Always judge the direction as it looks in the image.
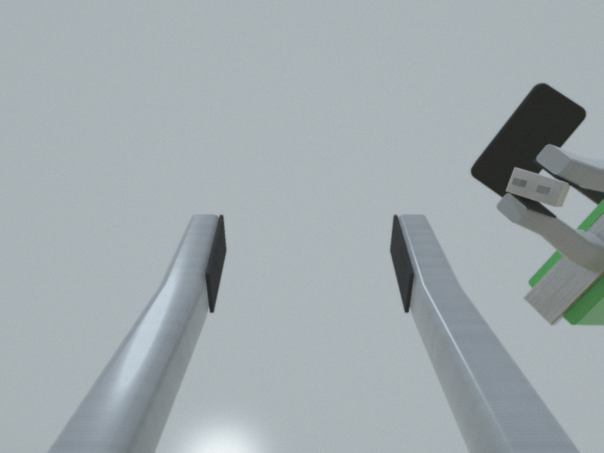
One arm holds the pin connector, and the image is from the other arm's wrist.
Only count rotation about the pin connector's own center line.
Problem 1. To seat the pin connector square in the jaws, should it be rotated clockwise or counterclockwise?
Clockwise
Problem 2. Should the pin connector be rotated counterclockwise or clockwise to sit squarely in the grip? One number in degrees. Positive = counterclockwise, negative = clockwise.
-20
